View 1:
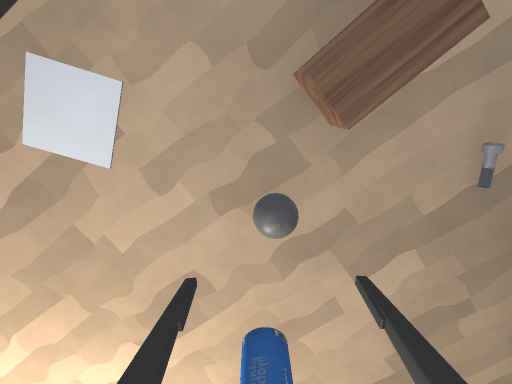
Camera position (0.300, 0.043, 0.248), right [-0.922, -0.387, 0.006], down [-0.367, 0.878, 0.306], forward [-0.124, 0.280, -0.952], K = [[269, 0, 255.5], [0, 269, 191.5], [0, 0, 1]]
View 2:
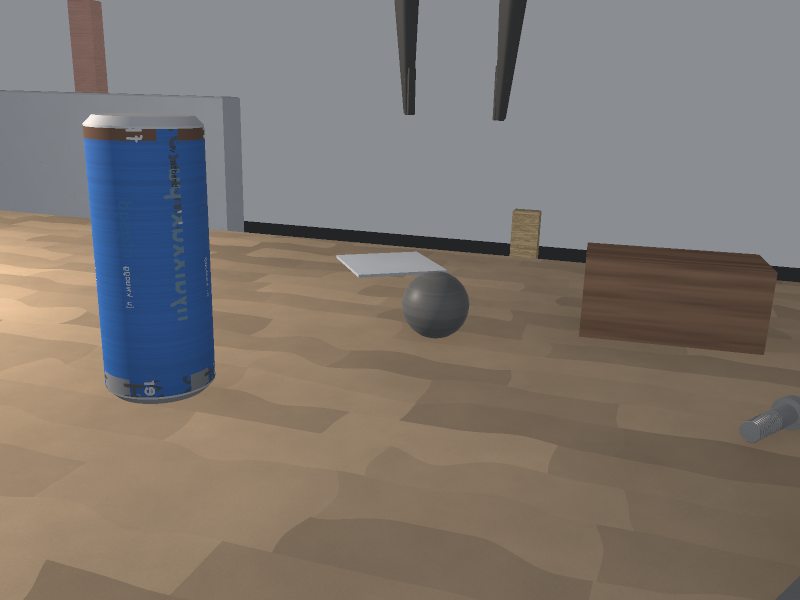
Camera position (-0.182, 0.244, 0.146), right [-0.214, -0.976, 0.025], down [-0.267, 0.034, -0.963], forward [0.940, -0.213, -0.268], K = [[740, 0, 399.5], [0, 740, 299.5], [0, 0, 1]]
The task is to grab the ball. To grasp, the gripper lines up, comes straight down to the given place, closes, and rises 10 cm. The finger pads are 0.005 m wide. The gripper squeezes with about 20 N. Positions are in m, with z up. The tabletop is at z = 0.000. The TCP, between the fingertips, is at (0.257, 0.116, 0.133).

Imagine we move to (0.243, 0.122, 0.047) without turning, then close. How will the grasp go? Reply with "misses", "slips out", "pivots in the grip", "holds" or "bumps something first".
misses

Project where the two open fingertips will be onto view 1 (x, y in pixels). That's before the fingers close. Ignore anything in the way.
(233, 227) and (329, 226)
